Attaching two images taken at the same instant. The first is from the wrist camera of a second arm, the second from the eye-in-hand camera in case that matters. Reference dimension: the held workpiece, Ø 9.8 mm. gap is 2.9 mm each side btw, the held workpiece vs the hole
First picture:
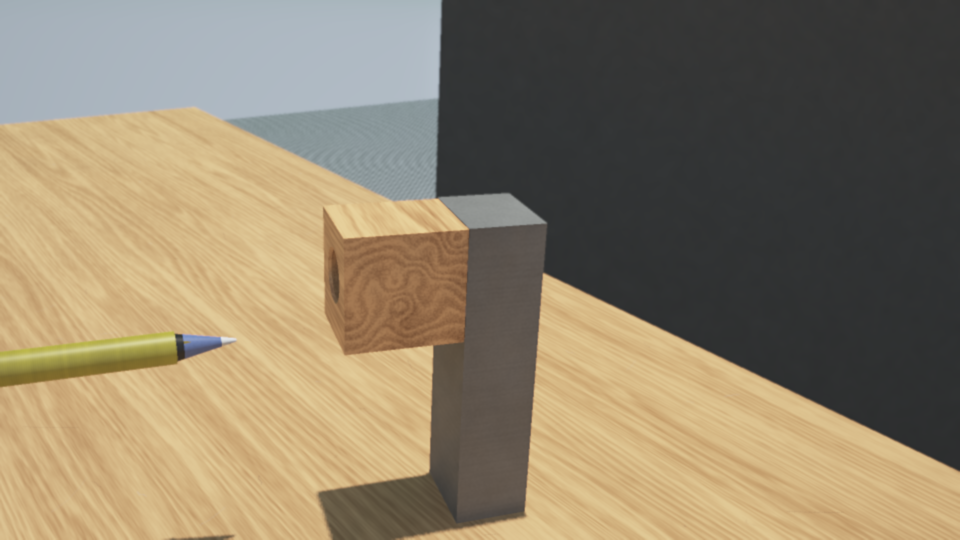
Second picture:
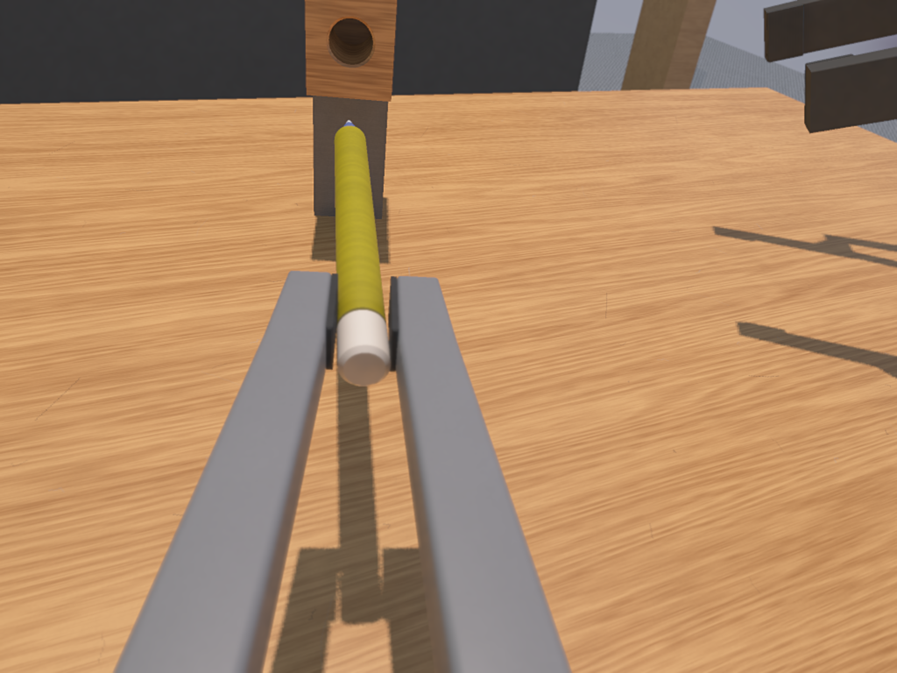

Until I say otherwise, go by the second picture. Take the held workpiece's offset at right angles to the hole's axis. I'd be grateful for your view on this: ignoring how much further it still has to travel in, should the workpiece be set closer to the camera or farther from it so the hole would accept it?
closer
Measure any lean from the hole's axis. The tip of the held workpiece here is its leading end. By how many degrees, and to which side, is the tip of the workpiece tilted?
3° to the left
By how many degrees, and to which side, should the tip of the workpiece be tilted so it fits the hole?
3° to the right
